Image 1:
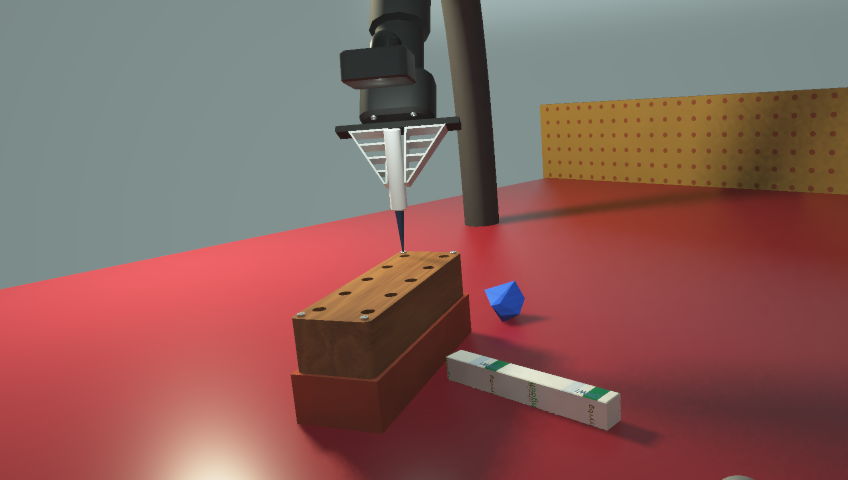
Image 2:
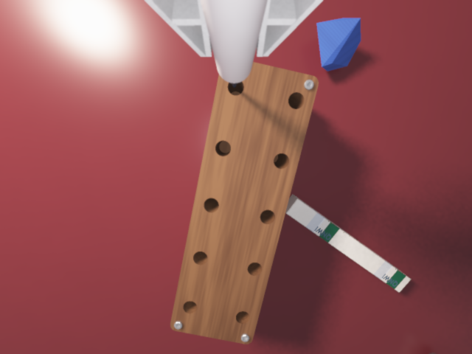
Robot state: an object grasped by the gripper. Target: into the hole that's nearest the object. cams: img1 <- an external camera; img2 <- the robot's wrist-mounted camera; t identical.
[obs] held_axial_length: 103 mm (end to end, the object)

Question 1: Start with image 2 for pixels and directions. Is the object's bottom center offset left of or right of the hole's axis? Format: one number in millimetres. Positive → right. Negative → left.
-1
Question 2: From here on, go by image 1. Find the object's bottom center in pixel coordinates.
(403, 251)
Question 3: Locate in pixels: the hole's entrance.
(404, 255)
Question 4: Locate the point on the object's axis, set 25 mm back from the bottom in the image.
(400, 222)
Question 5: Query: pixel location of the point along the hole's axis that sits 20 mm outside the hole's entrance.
(402, 232)
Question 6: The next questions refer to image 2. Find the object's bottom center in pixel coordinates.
(234, 86)
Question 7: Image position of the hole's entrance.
(235, 87)
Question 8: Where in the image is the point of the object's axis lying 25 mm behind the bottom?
(234, 73)
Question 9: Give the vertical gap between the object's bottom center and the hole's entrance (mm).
4
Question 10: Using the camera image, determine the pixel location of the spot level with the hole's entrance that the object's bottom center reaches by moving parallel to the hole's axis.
(234, 87)
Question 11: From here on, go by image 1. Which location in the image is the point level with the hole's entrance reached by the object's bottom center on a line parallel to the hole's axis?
(403, 256)
